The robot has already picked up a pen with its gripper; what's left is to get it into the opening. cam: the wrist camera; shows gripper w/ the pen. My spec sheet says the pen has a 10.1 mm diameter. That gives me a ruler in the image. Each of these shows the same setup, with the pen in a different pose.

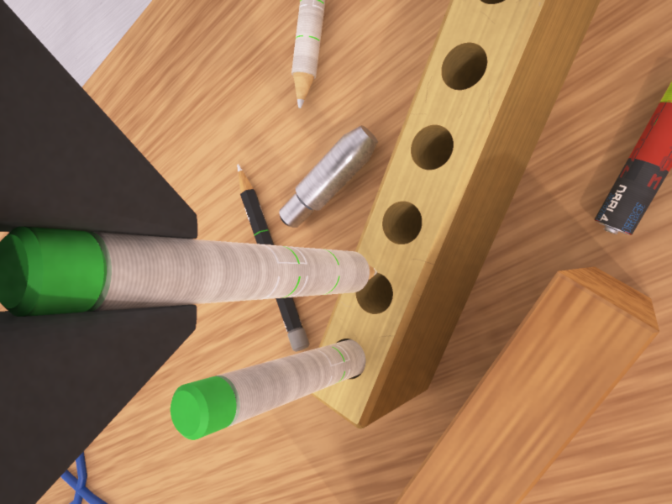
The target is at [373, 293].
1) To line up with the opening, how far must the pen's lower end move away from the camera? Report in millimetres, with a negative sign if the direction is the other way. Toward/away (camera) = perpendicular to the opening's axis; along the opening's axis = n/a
2.0

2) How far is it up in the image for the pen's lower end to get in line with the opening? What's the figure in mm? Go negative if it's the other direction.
-5.7

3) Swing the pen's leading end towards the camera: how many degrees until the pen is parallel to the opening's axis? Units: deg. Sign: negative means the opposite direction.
1

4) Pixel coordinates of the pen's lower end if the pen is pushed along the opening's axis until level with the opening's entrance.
[378, 271]

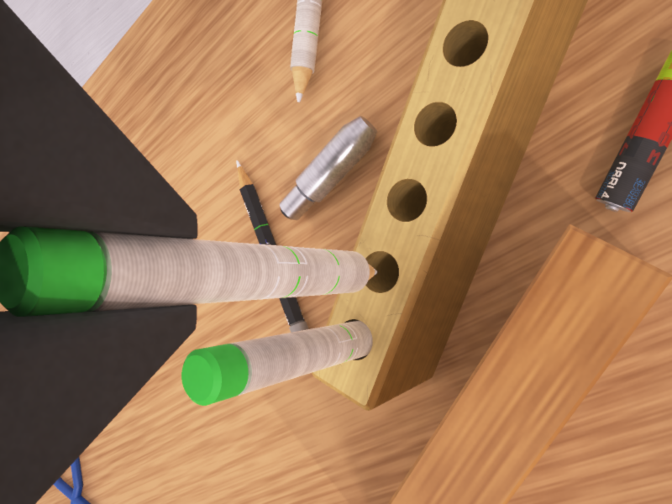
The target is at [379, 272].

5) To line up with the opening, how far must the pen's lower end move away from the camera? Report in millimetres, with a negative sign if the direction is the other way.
0.0

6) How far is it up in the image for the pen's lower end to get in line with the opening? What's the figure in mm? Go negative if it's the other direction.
0.0

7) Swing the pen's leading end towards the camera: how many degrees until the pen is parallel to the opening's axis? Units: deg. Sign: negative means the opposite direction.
0

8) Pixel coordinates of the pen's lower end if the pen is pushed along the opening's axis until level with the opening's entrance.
[379, 272]

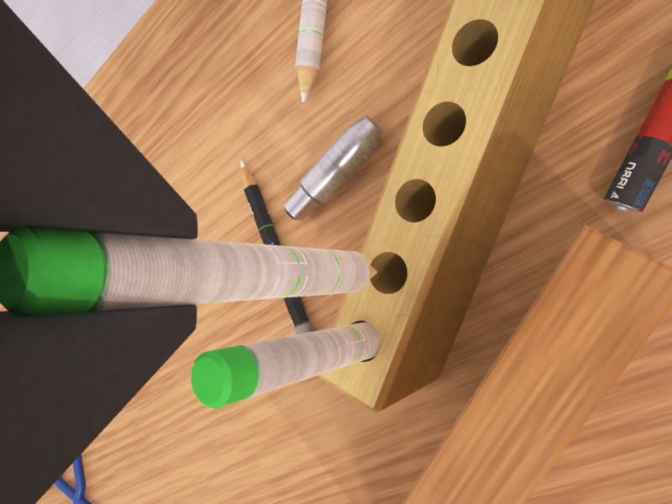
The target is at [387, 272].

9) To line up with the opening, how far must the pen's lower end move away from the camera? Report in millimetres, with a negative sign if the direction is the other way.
-2.3

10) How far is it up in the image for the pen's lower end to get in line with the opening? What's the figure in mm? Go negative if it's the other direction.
-0.3

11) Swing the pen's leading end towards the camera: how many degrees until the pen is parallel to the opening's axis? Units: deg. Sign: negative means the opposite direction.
0

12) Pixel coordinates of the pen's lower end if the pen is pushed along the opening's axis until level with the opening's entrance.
[380, 272]

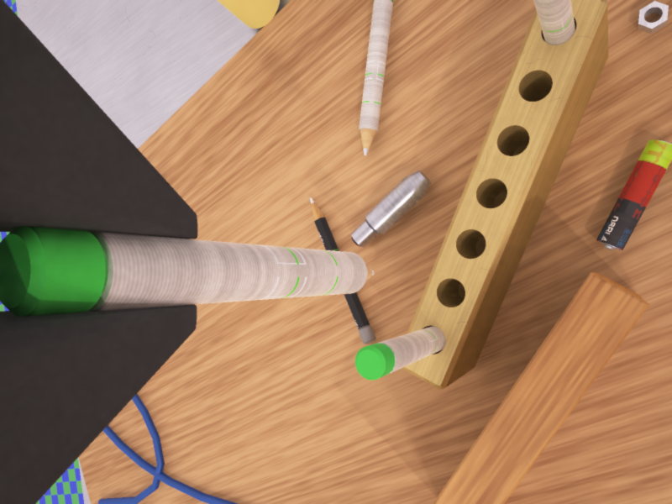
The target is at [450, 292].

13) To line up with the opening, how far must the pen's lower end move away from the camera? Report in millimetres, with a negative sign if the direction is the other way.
-0.1

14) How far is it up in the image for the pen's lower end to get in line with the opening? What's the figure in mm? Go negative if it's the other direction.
-7.9

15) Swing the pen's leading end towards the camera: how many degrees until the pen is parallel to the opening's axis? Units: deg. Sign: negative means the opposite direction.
-1

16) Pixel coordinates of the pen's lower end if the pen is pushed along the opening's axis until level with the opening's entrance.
[448, 272]

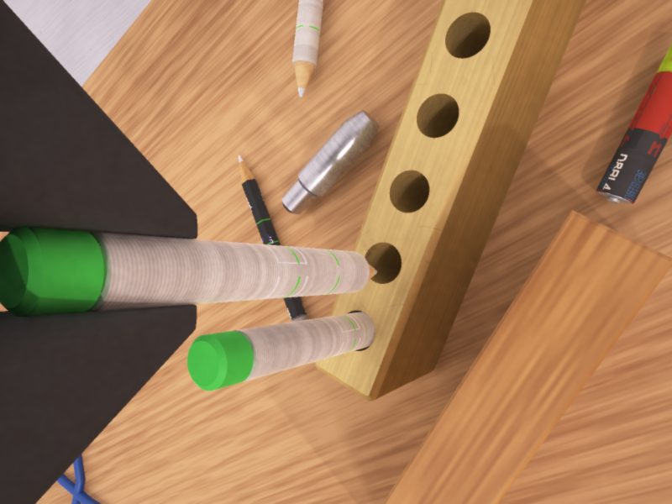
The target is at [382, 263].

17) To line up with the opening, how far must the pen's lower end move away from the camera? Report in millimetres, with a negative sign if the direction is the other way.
-0.2

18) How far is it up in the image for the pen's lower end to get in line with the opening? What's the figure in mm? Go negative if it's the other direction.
2.4

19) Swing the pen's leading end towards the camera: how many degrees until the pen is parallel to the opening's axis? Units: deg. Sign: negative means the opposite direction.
0

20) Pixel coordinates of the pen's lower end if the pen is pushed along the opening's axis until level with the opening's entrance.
[381, 272]

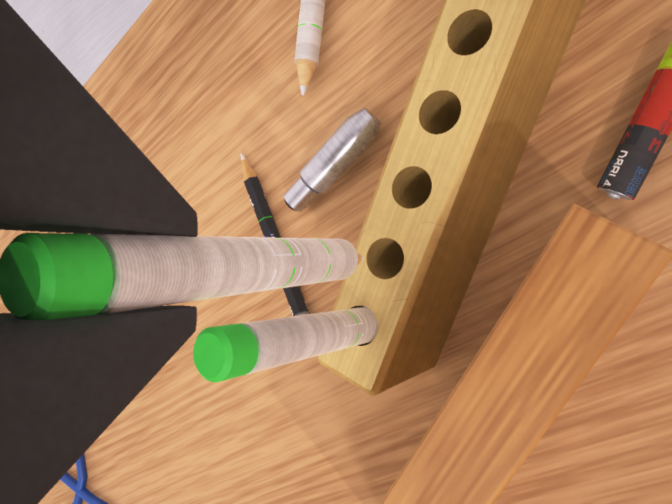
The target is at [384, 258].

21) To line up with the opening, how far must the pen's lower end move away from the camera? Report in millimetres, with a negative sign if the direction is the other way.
-4.5

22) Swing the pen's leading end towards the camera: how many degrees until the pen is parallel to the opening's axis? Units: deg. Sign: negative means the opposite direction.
4

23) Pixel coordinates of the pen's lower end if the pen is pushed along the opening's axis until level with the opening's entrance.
[370, 258]
